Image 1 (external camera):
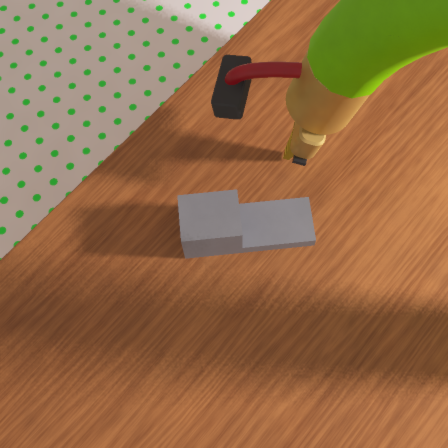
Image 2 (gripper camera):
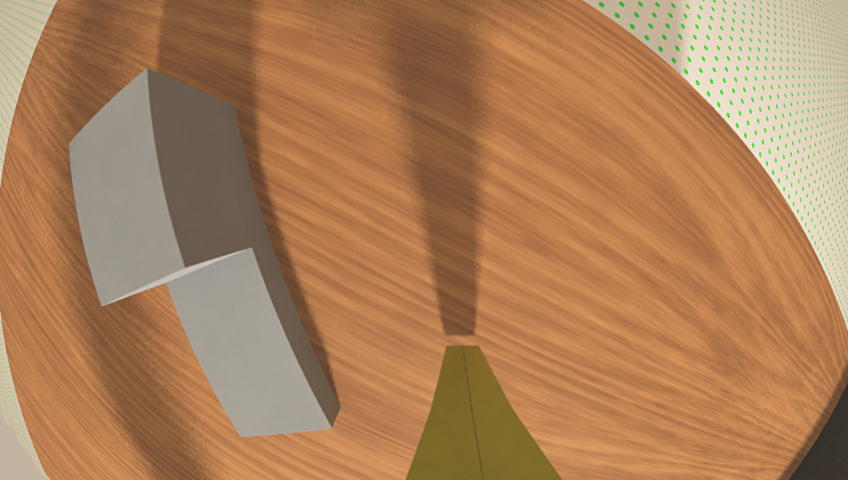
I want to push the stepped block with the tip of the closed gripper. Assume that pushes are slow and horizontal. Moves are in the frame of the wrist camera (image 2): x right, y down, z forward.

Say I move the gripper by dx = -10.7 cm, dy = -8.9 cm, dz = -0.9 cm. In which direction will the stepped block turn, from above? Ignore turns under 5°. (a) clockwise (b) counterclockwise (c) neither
b

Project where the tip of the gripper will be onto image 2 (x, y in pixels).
(208, 133)

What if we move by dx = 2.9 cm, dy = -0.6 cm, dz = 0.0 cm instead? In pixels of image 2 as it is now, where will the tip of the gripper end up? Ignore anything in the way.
(534, 333)

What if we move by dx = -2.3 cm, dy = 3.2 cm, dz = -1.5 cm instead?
(401, 439)

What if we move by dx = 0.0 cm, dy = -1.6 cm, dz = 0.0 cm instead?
(462, 312)
